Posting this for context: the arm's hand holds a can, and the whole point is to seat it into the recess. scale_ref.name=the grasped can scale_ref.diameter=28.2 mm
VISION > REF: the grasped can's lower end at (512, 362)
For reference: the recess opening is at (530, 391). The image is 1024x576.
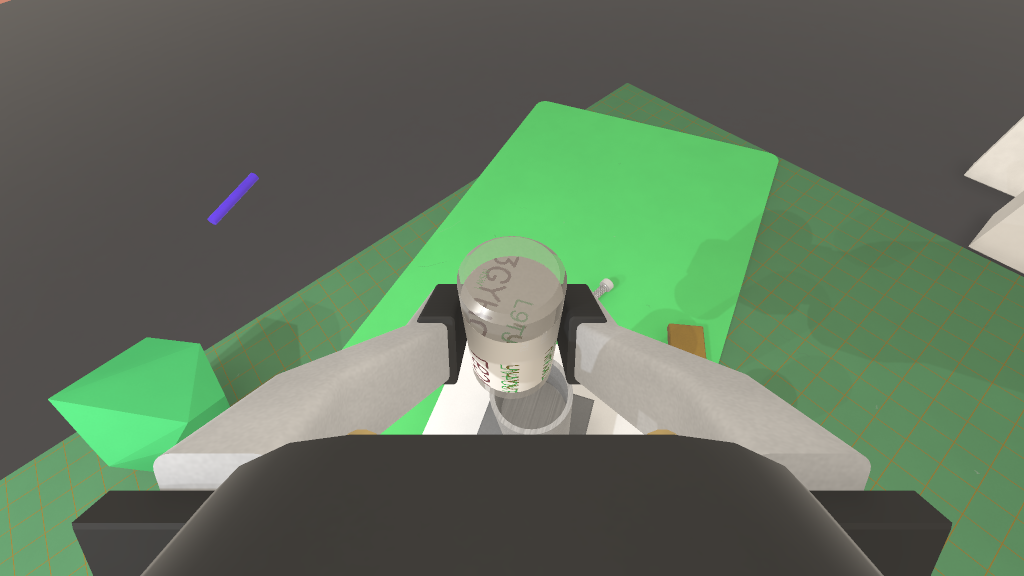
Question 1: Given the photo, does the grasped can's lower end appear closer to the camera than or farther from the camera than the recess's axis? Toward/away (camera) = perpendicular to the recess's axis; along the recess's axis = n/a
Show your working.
Bottom at (512, 362), recess at (530, 391)
Gap along the axis ≈ 25.5 mm
Pushed straight in, it lands at (517, 387)
Its miss has a component of 6.8 px farther from the camera
Scale that way ≈ 2.38 px/mm
Offset = 6.8 / 2.38 = 2.9 mm
Answer: farther
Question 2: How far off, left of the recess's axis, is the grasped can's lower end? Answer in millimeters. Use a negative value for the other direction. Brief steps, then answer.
Bottom at (512, 362), recess at (530, 391)
Gap along the axis ≈ 25.5 mm
Pushed straight in, it lands at (517, 387)
Its miss has a component of 12.6 px left
Scale that way ≈ 2.46 px/mm
Offset = 12.6 / 2.46 = 5.1 mm
Answer: 5.1
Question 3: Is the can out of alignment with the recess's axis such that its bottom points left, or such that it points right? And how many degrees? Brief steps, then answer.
Bottom at (512, 362)
50 mm back along its center line: (512, 281)
If it were straight, that would be at (495, 285)
The difference has a component of 17.1 px right
At about 3.88 px/mm, that's 17.1 / 3.88 = 4.4 mm
Its upper end leans asin(4.4 / 50) = 5° that way, so its bottom points left
Answer: 5° left
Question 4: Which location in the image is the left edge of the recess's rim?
(494, 398)
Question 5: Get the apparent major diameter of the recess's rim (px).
73
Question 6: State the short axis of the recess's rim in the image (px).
71
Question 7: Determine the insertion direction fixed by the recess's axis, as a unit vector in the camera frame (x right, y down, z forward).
[0.09, 0.55, 0.83]
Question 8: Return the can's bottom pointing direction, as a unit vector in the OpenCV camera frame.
[0.00, 0.57, 0.82]
